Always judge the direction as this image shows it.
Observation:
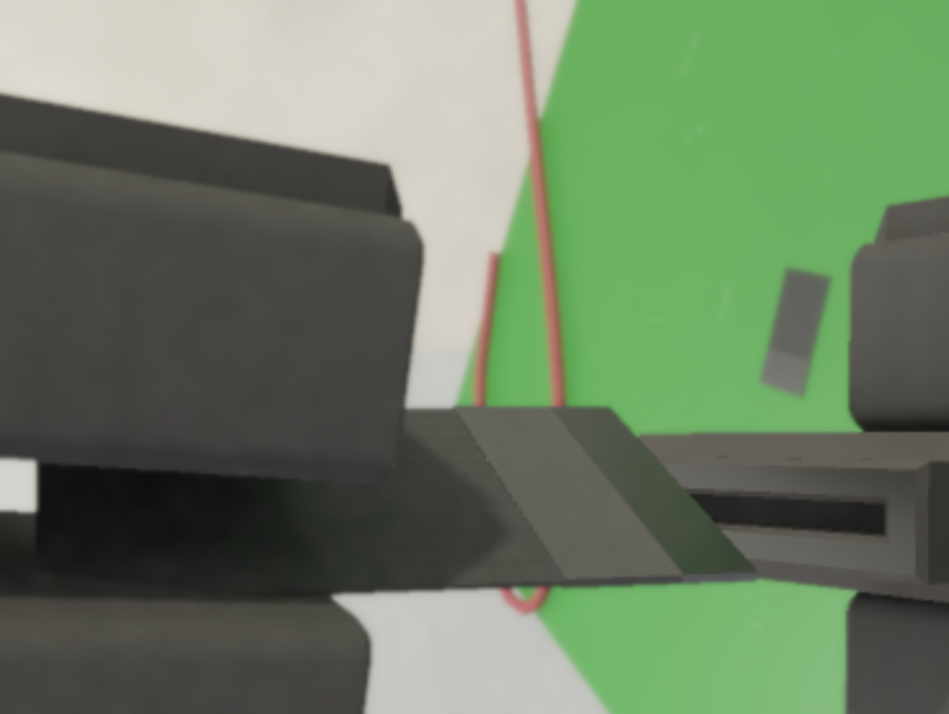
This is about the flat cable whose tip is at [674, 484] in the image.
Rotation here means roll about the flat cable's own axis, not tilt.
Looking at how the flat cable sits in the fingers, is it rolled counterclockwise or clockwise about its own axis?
Clockwise

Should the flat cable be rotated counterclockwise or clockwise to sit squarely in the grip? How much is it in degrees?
21 deg counterclockwise
